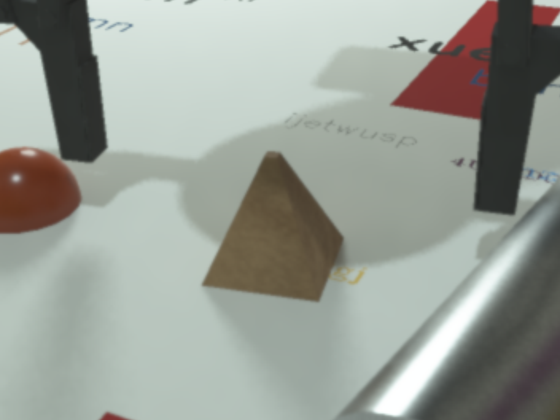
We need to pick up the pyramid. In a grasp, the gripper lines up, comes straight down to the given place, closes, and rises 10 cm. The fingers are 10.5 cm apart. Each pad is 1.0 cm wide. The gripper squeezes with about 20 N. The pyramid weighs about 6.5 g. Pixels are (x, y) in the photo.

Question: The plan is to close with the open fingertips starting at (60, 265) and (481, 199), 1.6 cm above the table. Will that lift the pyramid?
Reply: No
